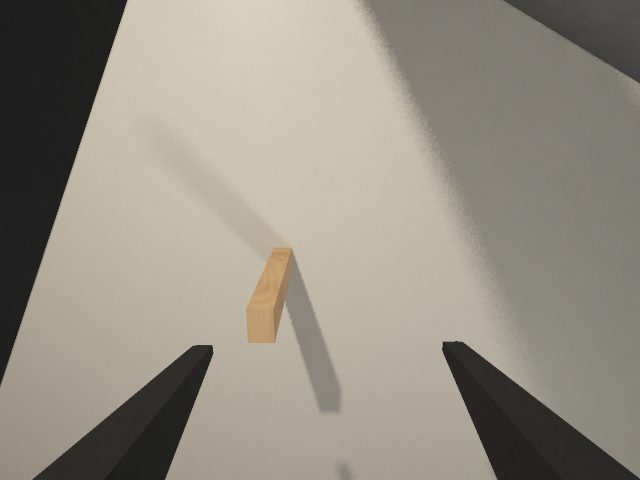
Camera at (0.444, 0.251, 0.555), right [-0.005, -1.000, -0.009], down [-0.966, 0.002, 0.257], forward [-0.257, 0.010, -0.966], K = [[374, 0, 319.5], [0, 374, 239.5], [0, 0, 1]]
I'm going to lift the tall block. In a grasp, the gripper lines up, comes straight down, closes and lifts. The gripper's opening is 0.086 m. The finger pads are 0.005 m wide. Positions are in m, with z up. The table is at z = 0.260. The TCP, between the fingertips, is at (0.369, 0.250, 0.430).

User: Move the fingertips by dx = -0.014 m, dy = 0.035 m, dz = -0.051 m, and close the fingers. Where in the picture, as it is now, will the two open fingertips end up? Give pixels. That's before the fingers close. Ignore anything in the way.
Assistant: (175, 319) and (341, 317)

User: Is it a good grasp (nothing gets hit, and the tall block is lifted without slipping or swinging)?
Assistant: No

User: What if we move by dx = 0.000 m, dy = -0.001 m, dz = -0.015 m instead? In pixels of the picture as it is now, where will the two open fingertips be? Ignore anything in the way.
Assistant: (226, 329) and (433, 326)

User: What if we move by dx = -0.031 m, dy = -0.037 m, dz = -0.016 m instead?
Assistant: (314, 392) and (511, 390)

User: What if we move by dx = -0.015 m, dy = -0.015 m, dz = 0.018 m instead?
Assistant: (246, 417) and (500, 414)

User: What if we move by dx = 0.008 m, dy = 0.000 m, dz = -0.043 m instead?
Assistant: (237, 285) and (415, 282)
